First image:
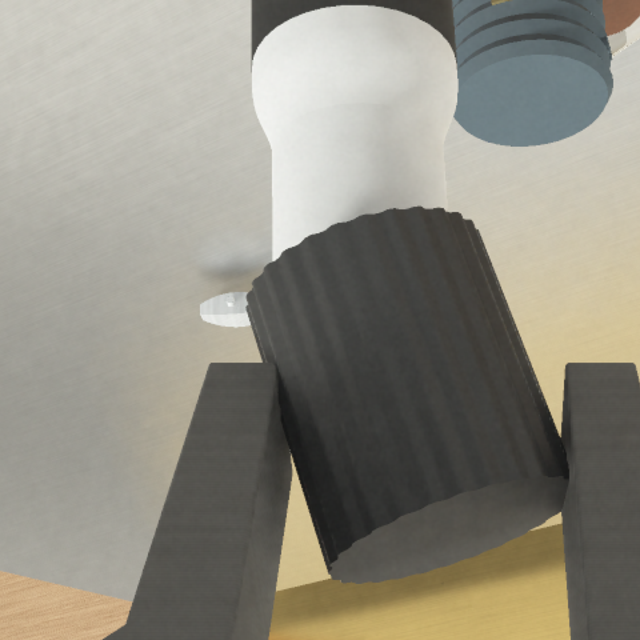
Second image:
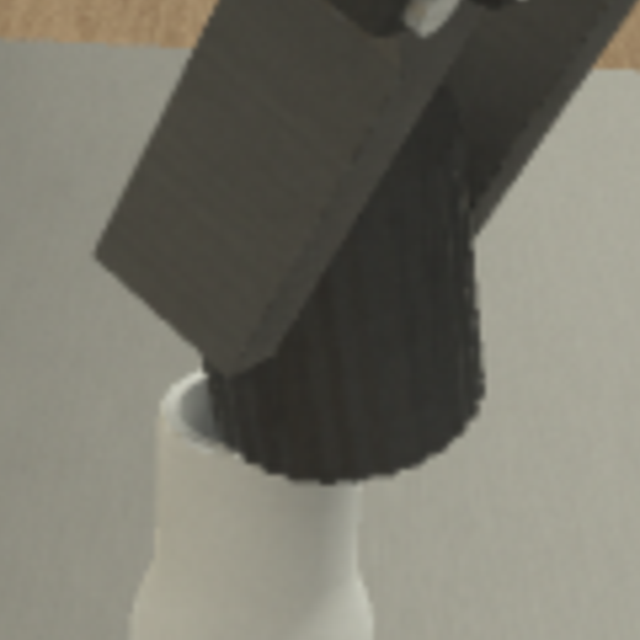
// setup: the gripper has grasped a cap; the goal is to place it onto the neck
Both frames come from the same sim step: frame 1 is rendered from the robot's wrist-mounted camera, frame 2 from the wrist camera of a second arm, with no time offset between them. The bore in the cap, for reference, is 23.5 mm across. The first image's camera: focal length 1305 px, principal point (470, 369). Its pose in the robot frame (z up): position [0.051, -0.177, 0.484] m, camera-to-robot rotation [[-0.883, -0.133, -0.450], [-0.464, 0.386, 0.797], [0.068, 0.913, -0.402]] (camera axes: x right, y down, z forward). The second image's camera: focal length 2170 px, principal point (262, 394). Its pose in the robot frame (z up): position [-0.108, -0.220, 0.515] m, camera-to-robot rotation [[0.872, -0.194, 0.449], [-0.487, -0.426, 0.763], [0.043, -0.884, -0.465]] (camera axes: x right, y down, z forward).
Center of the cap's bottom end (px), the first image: (364, 275)
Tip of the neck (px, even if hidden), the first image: (363, 275)
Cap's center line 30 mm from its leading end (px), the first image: (451, 521)
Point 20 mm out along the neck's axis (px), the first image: (369, 429)
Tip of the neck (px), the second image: (262, 408)
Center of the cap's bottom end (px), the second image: (347, 392)
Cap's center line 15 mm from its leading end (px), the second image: (330, 272)
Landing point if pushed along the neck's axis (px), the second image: (344, 441)
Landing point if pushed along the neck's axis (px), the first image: (363, 232)

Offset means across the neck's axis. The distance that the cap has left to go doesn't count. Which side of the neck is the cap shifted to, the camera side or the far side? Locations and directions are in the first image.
The camera side, 10.4 mm.

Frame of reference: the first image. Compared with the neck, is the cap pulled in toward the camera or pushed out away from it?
Pulled in

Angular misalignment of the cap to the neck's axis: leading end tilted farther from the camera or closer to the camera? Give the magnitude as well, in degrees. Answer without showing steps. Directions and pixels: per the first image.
Closer, 1°

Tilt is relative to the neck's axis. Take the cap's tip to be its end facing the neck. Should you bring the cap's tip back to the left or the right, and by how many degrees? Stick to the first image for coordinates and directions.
The right, 15°

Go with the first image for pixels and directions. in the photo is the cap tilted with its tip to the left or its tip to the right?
left

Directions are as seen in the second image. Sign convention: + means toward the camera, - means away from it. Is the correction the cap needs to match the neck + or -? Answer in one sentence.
The correction is -.
